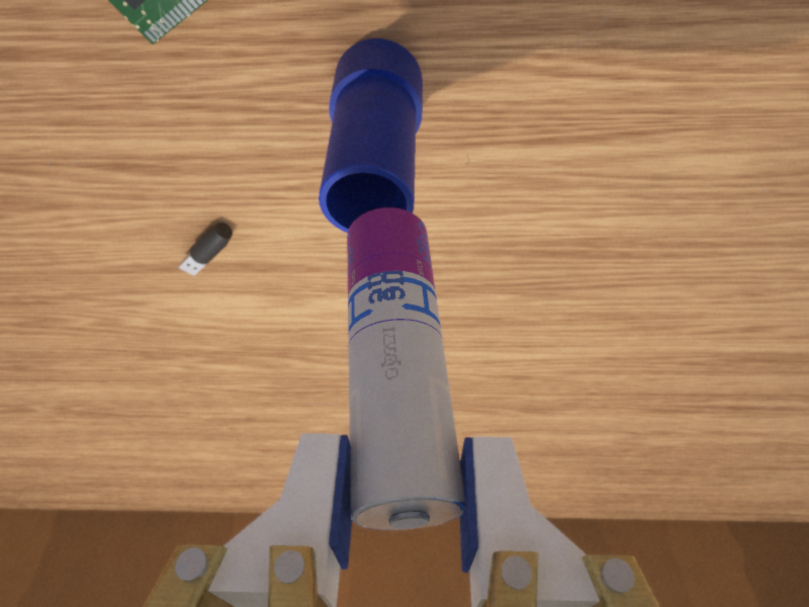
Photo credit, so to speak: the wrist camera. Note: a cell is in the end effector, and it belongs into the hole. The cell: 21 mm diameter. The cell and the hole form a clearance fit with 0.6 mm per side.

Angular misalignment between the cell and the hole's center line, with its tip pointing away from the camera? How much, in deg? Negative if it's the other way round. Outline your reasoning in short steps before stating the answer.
If it were straight, the cell would be seen about 46° from end-on
It's seen about 46° from end-on
Its back end leans 46 - 46 = 0°
=> 0
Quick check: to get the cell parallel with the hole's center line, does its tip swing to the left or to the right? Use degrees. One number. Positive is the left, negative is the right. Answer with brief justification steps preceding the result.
Tip at (387, 236)
50 mm back along its center line: (401, 413)
If it were straight, that would be at (376, 414)
The difference has a component of 24.7 px to the right
At about 4.9 px/mm, that's 24.7 / 4.9 = 5.0 mm
Its back end leans asin(5.0 / 50) = 6° that way, so its tip points to the left
=> -6
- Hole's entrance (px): (366, 205)
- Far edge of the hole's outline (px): (364, 233)
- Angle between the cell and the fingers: 6 degrees
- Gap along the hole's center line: 11.2 mm
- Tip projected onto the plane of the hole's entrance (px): (389, 207)
